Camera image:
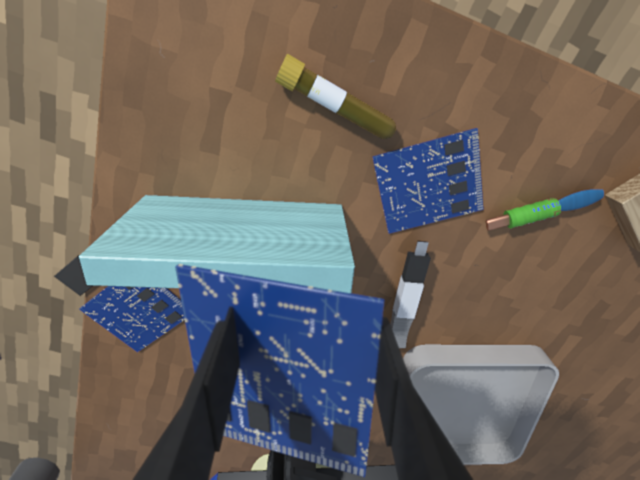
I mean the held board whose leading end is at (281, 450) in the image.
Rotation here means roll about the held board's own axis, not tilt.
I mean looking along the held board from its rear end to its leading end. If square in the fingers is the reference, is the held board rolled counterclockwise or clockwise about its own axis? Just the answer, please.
clockwise
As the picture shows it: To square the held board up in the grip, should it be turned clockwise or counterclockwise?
counterclockwise
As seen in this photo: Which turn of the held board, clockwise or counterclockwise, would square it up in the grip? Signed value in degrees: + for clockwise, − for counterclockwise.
-18
